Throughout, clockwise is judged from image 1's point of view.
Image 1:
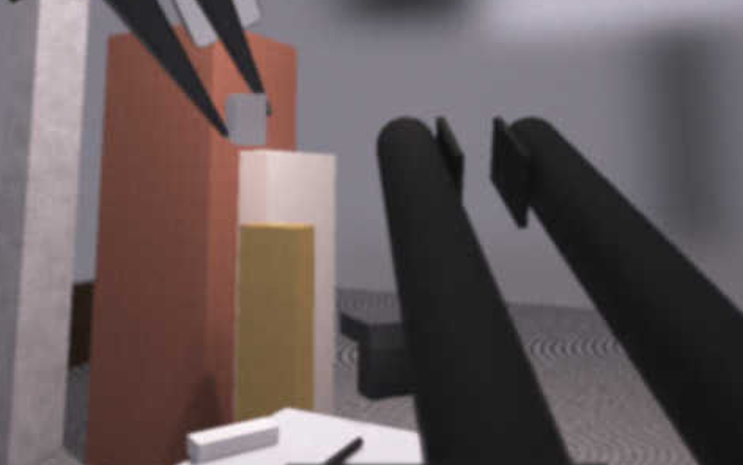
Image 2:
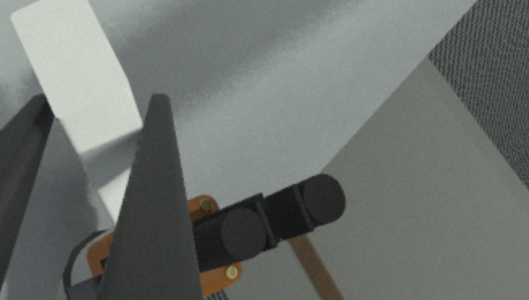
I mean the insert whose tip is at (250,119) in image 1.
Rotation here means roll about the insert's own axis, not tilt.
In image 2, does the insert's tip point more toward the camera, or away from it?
away

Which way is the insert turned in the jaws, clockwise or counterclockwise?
clockwise
